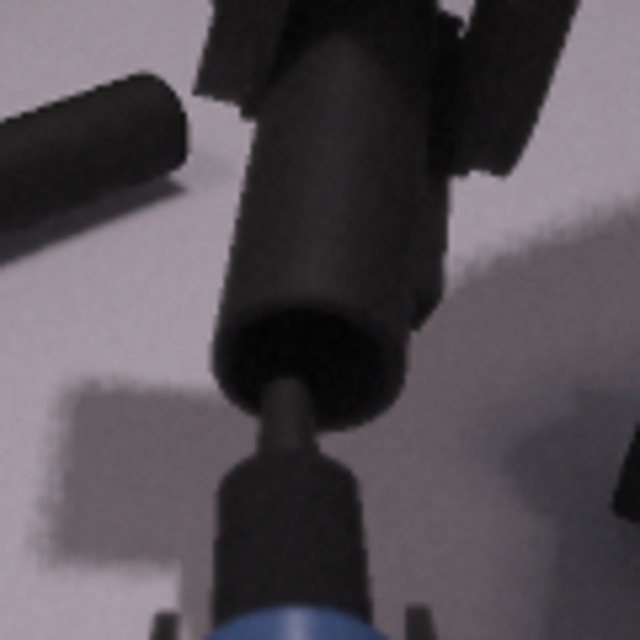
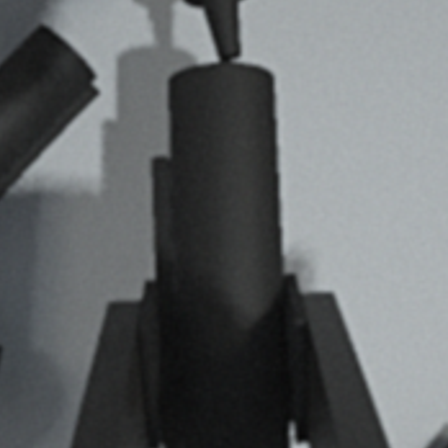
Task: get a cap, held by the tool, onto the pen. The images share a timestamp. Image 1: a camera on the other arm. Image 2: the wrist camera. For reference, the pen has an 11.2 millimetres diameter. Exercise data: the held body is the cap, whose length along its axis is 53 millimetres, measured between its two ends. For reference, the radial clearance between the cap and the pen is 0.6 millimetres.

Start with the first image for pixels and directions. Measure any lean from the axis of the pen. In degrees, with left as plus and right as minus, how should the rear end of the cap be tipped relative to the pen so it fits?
+7°

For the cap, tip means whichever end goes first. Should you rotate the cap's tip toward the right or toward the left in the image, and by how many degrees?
Toward the right, 7°

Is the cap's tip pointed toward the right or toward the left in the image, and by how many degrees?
Toward the left, 7°

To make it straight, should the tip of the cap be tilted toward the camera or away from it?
The tip should be tilted 2° away from the camera.

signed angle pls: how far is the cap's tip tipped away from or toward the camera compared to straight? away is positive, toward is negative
-2°

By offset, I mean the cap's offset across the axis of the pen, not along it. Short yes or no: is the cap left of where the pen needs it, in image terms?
No

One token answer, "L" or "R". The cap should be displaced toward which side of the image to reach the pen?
L
